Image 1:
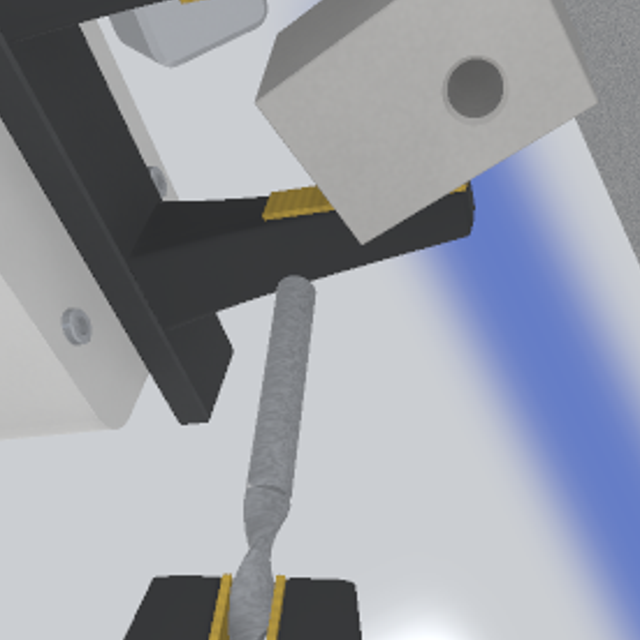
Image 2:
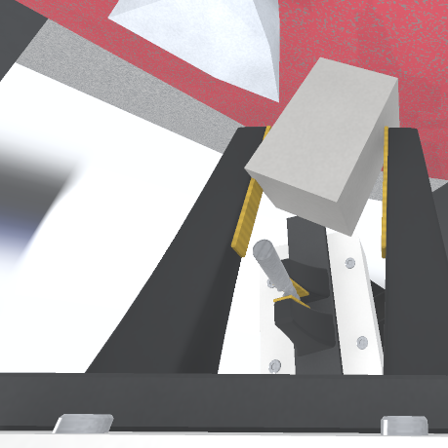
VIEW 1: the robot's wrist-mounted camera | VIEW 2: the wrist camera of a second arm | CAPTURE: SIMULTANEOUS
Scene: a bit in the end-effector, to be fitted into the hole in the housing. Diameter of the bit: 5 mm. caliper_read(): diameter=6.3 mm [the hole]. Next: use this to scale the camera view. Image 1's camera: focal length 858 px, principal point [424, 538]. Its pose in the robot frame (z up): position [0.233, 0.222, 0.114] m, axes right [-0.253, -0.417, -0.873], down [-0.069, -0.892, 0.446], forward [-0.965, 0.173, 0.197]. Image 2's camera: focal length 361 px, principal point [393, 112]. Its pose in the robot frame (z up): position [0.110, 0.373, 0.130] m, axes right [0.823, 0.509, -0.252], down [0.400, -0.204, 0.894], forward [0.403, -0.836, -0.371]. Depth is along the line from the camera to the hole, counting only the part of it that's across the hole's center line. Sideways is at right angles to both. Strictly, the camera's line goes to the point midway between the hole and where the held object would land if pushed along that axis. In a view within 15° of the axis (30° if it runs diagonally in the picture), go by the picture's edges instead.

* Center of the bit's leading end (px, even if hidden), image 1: [297, 288]
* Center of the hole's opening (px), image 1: [475, 91]
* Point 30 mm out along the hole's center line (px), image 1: [486, 228]
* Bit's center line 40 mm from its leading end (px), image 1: [261, 548]
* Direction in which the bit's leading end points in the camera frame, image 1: [0.01, -0.84, 0.55]
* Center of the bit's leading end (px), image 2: [262, 248]
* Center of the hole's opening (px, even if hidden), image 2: [344, 147]
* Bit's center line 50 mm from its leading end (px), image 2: [288, 292]
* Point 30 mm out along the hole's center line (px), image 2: [356, 191]
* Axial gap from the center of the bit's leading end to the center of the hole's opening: 0.30 cm
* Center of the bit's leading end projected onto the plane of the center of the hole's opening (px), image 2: [258, 245]
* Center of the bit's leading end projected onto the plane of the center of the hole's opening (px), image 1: [299, 276]

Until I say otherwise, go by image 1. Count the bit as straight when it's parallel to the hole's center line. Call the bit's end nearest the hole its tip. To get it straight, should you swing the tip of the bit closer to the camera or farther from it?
farther

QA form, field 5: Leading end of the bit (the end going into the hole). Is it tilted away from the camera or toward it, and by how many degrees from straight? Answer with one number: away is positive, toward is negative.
-8.0°

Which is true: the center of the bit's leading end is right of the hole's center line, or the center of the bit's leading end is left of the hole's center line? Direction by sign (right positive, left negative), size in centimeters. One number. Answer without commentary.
-1.91

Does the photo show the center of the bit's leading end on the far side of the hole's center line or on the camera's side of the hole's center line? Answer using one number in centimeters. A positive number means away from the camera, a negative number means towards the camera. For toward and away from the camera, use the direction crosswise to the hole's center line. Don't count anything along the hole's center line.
2.57

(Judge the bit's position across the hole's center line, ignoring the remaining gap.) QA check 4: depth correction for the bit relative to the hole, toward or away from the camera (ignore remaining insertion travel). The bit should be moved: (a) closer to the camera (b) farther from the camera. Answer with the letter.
a
